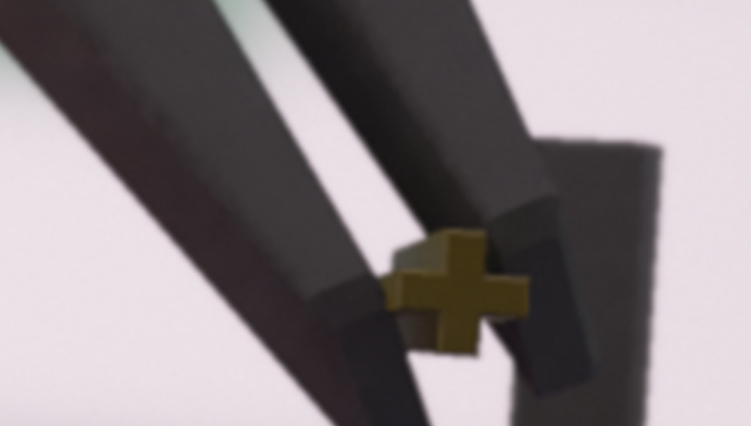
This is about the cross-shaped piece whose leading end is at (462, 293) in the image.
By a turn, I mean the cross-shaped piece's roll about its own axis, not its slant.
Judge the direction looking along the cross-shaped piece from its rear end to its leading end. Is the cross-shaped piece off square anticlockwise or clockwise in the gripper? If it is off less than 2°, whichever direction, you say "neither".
anticlockwise
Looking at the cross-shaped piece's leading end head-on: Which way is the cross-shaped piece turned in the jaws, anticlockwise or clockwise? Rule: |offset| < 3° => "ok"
clockwise
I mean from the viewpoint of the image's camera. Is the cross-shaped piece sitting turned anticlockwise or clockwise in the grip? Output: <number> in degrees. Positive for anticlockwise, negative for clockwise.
-28
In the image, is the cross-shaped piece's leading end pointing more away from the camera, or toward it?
toward
